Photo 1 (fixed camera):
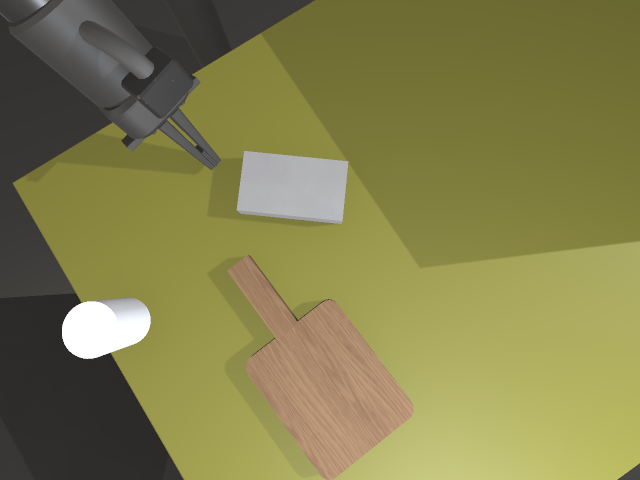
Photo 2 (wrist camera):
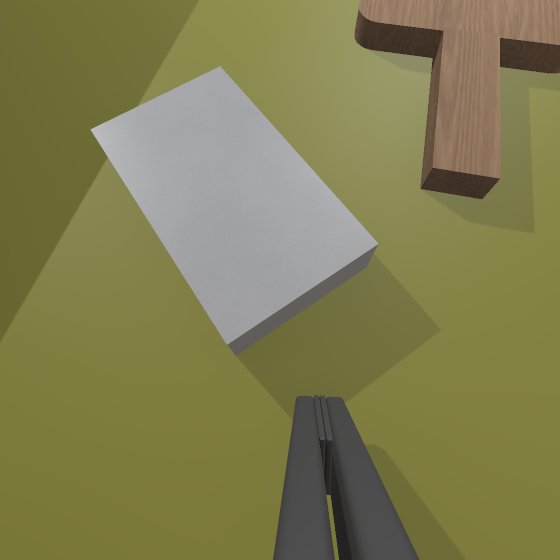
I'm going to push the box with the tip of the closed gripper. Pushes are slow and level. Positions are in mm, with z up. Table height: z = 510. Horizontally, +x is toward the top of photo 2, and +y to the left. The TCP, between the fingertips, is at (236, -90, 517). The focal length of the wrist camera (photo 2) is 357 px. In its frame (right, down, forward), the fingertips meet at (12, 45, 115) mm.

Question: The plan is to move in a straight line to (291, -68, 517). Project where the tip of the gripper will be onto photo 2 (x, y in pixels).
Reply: (255, 262)

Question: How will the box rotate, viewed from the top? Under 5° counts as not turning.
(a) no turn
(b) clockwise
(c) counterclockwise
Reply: a

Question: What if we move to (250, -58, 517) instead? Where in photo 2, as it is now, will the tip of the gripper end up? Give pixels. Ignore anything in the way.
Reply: (223, 372)

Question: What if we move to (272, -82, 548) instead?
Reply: (296, 280)
